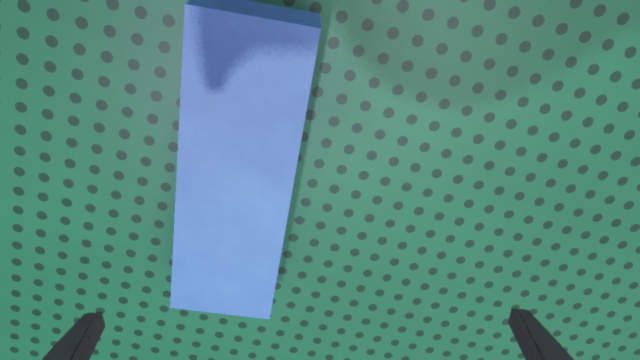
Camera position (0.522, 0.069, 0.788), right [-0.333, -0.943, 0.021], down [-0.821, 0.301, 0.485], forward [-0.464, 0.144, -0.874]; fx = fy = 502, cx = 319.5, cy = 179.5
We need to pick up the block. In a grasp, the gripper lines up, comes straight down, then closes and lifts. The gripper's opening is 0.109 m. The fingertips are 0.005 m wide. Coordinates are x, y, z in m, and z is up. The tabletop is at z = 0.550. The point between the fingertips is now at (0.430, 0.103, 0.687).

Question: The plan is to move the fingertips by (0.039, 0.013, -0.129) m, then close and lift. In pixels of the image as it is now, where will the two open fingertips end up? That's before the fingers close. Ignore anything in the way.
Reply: (134, 63) and (371, 64)

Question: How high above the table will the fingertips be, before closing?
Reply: 0.009 m

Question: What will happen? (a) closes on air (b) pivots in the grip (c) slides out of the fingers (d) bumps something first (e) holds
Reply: e
